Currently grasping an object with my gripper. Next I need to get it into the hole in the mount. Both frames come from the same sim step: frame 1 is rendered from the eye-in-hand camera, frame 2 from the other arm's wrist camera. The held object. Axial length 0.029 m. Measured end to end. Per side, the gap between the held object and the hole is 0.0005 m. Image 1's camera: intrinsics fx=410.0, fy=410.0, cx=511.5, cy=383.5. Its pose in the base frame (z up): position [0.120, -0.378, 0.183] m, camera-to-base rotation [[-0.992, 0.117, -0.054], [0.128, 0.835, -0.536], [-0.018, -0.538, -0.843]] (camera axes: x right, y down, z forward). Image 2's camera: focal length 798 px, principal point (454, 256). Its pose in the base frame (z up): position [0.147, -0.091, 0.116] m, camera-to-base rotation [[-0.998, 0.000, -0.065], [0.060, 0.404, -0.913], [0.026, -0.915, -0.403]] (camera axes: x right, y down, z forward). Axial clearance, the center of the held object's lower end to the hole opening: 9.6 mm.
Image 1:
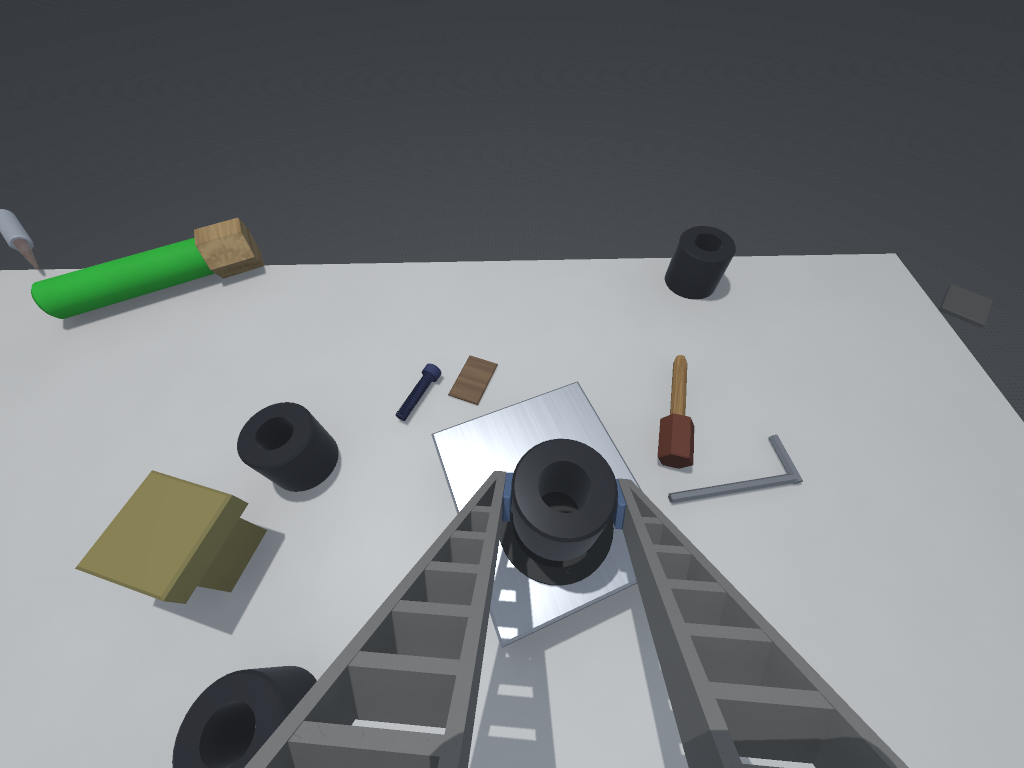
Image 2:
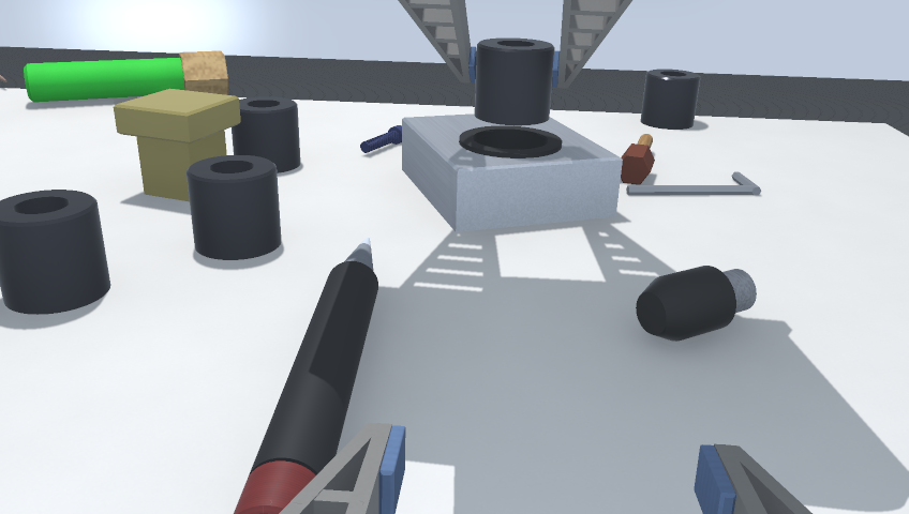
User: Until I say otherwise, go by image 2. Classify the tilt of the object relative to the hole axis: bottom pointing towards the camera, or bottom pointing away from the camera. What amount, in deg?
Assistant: 0 degrees
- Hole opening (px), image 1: (555, 520)
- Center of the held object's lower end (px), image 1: (556, 513)
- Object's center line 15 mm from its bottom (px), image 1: (560, 500)
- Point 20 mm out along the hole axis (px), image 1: (559, 505)
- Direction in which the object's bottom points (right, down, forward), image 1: [0.02, 0.54, 0.84]
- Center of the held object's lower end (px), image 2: (511, 116)
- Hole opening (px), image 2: (510, 138)
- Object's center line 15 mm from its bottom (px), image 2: (513, 79)
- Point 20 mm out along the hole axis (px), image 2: (513, 91)
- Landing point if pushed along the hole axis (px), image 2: (510, 138)
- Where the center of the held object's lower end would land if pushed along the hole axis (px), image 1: (555, 520)
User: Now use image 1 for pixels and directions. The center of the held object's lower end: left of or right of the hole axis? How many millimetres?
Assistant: 0 mm
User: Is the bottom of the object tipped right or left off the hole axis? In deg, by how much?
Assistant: 0 degrees
